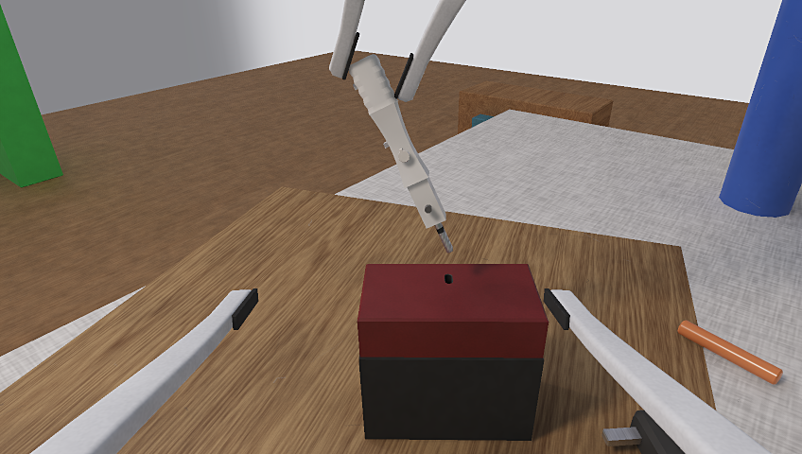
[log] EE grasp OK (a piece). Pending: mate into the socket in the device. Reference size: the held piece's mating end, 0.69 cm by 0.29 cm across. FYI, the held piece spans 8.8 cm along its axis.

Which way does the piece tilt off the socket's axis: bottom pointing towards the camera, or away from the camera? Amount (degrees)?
13 deg towards
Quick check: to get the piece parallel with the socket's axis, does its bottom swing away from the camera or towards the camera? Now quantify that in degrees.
13 deg away
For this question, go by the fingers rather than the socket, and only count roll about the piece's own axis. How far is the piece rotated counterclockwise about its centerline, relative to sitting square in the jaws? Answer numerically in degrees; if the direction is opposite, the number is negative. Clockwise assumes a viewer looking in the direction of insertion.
-14
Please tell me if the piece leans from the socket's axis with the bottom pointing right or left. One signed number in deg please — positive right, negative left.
26
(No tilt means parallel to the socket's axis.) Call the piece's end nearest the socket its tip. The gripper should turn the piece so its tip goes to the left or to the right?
So the tip goes to the left.
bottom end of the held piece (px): x=450, y=250
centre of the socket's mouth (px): x=448, y=278
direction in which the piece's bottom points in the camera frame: [0.43, 0.88, 0.21]
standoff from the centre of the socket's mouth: 17 mm
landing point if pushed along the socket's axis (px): x=449, y=281
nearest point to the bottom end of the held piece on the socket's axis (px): x=449, y=248
